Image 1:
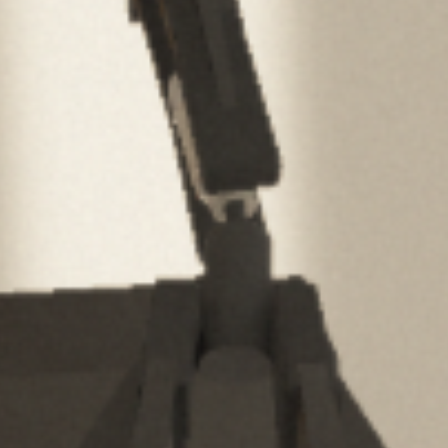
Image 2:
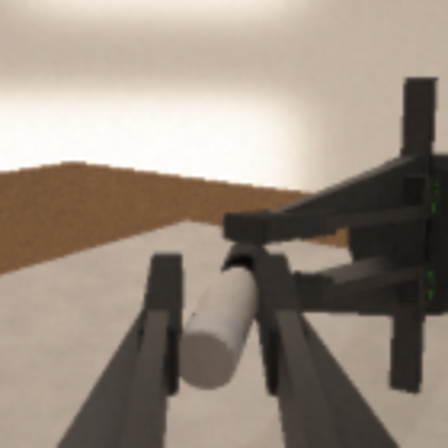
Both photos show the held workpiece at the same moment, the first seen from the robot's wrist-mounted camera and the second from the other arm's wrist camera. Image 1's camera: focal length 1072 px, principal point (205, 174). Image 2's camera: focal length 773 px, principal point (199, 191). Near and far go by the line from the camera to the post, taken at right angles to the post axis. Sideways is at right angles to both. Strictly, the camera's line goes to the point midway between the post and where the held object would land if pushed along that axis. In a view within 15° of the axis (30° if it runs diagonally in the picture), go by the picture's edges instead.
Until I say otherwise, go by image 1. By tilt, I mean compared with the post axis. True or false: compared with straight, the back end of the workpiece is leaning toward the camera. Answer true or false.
false
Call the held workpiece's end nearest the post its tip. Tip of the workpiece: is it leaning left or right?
Right.
